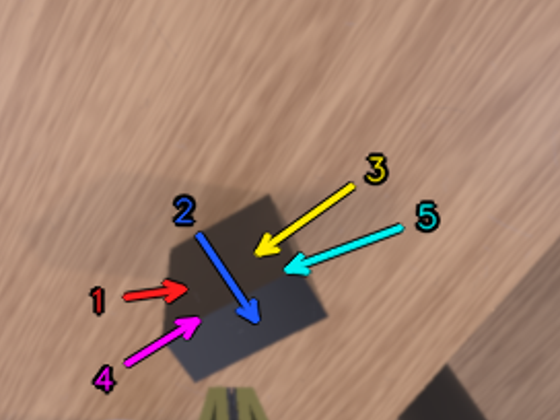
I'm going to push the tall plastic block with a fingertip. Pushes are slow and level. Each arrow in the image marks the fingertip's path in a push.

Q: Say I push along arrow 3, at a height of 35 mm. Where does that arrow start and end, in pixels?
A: From (351, 186) to (258, 252)

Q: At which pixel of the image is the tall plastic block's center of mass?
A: (236, 277)

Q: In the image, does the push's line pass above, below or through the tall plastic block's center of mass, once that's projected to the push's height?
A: Through it

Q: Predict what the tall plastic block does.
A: It slides along with almost no turn.
